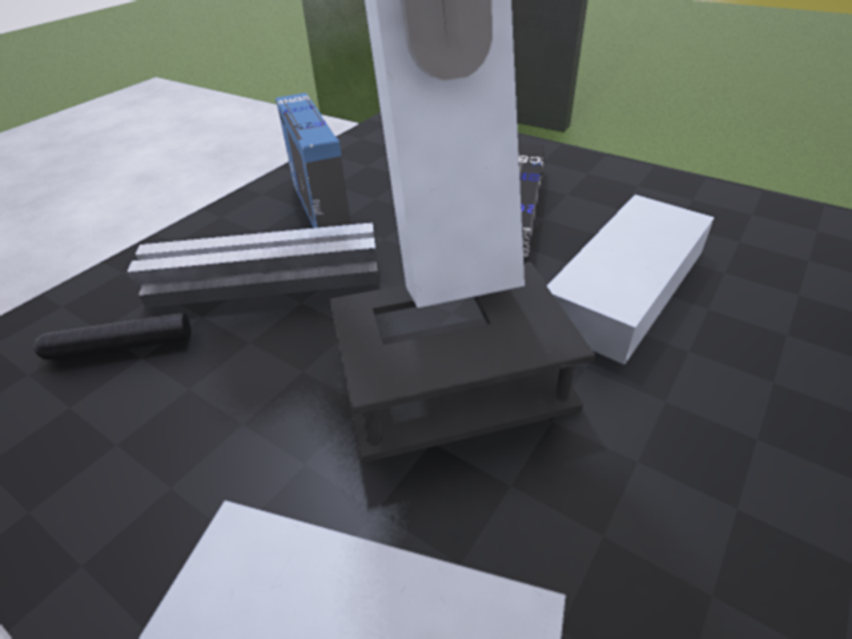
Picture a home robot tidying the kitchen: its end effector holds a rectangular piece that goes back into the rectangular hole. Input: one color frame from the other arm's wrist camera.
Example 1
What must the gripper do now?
Swing the rectangular piece's top 5 deg right and 16 deg towards the camera, pivoting on its tip. Shift the rectangular piece 11.6 mm left and 6.4 mm towards the camera. Then guide it straight in.
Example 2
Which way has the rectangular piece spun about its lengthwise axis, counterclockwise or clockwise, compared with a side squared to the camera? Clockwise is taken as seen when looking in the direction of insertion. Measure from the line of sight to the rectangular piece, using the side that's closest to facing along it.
Counterclockwise
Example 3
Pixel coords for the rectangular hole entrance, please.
(430, 315)
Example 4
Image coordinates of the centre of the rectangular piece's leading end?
(463, 286)
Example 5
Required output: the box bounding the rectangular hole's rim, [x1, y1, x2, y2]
[372, 289, 491, 345]
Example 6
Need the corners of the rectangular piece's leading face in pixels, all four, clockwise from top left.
(406, 287), (504, 268), (524, 285), (418, 307)
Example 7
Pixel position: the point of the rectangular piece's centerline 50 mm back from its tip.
(449, 136)
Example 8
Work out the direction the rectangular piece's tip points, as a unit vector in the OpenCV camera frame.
[0.12, 0.90, 0.42]
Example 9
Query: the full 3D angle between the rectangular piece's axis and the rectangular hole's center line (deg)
17 deg
